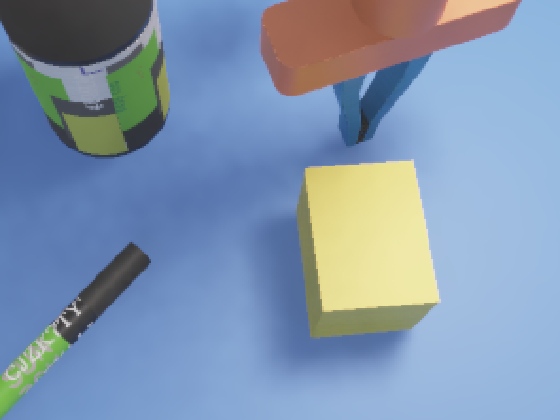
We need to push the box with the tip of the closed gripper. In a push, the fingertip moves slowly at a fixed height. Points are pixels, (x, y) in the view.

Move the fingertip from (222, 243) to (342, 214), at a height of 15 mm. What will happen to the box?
It slides, and turns clockwise by about 40° (seen from above).

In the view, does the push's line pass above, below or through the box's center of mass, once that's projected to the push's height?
Above it

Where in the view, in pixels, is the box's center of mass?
(360, 251)

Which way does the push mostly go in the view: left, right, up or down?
right
